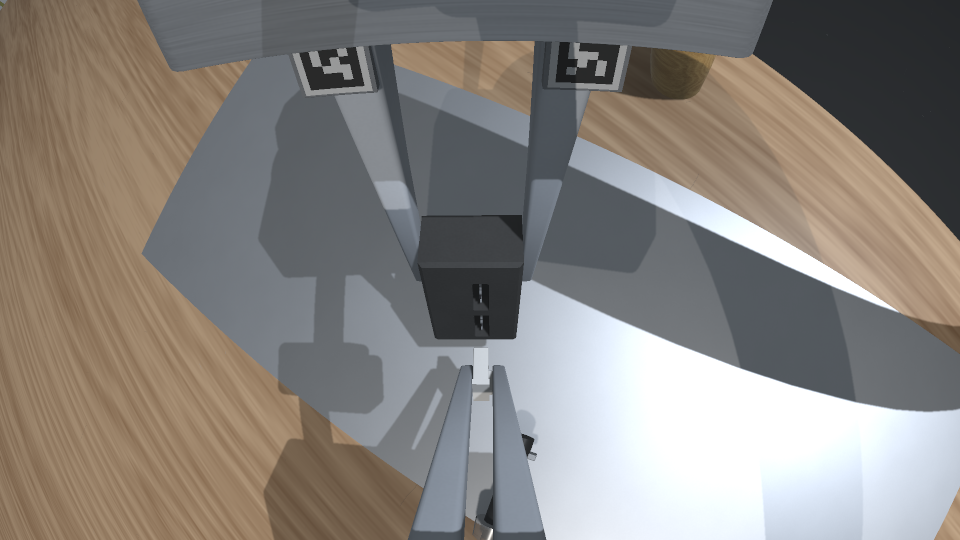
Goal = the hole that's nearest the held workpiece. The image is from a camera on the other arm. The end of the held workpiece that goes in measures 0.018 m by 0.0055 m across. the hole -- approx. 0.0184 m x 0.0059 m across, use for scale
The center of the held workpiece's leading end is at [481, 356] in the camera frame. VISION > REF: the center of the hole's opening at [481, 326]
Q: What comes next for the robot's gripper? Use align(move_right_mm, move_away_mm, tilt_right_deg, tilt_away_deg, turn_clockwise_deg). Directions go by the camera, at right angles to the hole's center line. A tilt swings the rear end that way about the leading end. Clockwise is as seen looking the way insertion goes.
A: align(0.0, 0.0, 0, 0, 0)
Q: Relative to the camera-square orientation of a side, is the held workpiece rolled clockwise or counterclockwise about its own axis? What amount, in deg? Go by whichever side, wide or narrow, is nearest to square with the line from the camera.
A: counterclockwise, 1°
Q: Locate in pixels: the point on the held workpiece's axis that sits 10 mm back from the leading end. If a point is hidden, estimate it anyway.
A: [481, 381]
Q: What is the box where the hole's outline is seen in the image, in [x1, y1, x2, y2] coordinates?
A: [473, 315, 489, 336]
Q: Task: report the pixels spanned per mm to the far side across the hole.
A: 1.1
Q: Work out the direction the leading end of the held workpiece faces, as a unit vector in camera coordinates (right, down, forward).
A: [0.01, -0.84, 0.54]
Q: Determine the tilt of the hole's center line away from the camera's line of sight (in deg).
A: 64°
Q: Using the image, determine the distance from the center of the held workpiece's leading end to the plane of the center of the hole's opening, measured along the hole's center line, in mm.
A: 12.7 mm
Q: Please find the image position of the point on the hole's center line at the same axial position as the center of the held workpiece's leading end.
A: [481, 356]
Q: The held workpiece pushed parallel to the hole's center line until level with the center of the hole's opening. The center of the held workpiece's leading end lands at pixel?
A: [481, 326]
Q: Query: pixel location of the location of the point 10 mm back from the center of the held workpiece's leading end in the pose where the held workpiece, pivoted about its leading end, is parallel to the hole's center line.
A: [481, 381]
